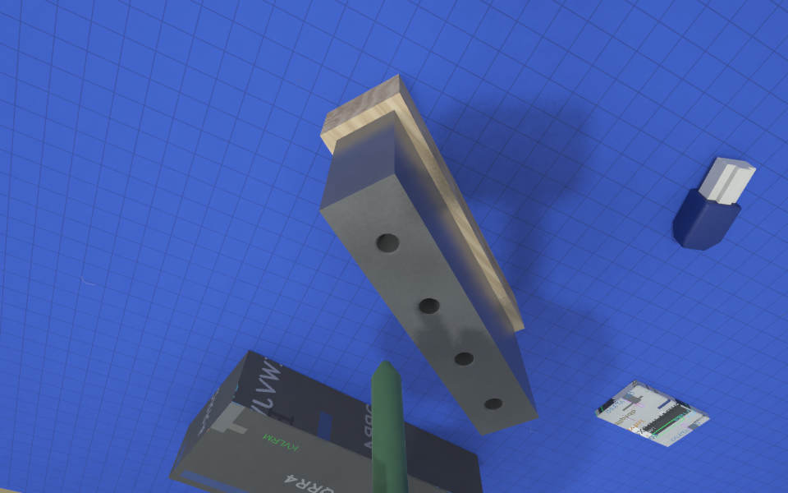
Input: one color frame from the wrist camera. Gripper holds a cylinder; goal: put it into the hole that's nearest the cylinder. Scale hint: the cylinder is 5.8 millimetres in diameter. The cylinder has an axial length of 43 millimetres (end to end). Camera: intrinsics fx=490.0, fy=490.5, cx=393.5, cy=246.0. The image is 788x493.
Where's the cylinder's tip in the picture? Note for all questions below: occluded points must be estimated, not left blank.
(385, 363)
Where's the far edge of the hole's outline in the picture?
(387, 253)
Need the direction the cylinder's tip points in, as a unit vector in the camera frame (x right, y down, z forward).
[-0.04, -0.67, 0.74]
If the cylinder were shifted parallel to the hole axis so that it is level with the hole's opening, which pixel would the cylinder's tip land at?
(387, 244)
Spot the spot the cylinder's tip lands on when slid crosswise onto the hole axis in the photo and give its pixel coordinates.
(385, 363)
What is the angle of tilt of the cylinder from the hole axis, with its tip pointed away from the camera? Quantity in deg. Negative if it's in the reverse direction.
-8
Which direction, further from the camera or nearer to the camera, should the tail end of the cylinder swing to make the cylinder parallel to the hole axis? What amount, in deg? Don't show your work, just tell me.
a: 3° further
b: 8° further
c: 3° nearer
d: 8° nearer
d
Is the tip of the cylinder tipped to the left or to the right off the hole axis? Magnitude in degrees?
3° left
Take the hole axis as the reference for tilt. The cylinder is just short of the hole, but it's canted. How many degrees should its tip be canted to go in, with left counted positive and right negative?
-3°
